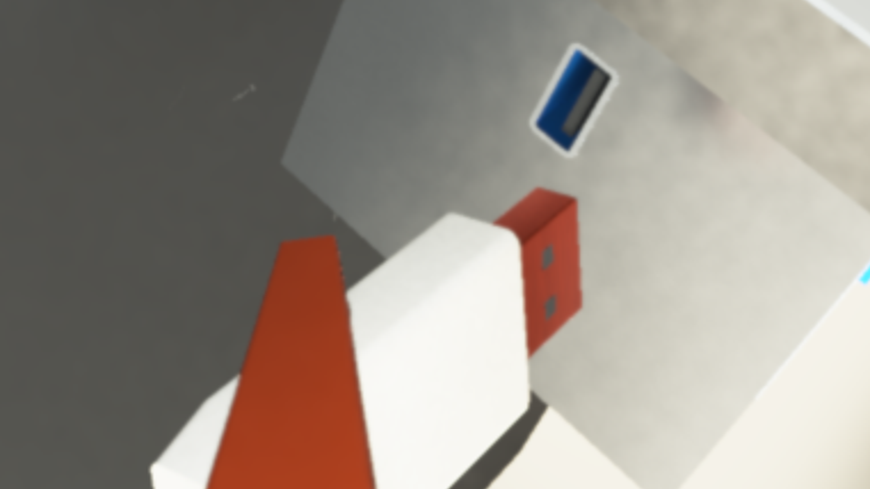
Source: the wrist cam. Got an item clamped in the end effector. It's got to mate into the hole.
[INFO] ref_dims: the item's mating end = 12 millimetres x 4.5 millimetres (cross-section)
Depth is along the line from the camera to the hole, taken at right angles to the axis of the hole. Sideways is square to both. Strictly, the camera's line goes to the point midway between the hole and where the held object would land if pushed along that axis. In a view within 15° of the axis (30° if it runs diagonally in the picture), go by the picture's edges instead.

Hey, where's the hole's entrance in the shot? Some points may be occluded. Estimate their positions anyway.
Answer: (572, 101)
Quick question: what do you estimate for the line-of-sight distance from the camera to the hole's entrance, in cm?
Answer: 15.9 cm
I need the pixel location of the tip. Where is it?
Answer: (560, 246)
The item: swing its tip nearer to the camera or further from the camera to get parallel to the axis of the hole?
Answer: nearer
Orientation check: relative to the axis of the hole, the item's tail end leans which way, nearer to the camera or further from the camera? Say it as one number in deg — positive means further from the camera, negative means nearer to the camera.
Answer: -3.1
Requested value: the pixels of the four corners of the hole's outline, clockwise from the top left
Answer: (576, 47), (613, 76), (568, 153), (533, 125)
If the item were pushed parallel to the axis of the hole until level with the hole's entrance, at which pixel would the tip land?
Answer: (647, 166)
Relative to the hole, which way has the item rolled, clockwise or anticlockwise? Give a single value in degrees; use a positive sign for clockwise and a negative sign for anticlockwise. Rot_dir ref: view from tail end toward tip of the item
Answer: -30.2
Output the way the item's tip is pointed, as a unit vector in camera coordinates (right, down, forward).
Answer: [0.62, -0.33, 0.71]
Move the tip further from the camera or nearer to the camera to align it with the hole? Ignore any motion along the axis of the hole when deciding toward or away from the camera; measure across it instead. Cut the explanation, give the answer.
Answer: further
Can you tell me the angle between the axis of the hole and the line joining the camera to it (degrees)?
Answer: 43.2°
